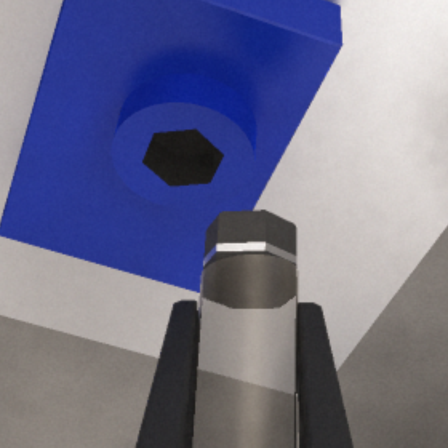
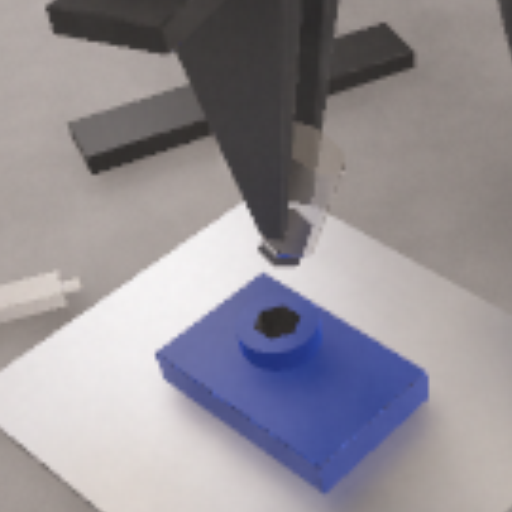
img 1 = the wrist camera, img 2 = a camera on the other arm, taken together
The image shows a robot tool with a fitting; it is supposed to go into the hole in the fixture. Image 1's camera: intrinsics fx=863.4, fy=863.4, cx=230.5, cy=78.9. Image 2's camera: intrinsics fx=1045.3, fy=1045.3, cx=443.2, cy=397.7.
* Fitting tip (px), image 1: (250, 225)
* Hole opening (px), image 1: (182, 158)
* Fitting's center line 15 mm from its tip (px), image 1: (246, 329)
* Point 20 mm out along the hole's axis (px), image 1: (167, 252)
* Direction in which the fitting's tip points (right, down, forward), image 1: [0.05, -0.86, 0.51]
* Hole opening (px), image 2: (277, 321)
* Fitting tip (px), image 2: (280, 251)
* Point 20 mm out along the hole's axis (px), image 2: (265, 269)
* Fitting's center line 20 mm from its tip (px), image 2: (296, 202)
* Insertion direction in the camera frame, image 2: [0.03, 0.64, 0.76]
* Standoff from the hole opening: 16 mm
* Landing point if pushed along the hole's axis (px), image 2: (288, 292)
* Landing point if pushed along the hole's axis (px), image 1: (255, 152)
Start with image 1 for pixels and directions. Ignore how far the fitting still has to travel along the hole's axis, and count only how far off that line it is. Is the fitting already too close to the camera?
Yes
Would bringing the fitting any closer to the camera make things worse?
Yes
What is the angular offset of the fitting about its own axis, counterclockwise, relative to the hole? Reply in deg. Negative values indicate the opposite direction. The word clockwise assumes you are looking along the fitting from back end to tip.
1
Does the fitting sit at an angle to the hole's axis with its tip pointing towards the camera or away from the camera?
Towards
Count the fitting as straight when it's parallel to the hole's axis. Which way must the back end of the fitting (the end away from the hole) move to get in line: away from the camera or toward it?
Toward it
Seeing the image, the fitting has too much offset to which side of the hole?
The right
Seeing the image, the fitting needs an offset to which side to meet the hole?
The left
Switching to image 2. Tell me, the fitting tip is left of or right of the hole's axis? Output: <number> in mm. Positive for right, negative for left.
5
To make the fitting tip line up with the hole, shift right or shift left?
Left
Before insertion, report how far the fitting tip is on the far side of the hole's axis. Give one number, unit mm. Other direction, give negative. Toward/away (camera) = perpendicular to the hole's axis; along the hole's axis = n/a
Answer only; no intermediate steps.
11
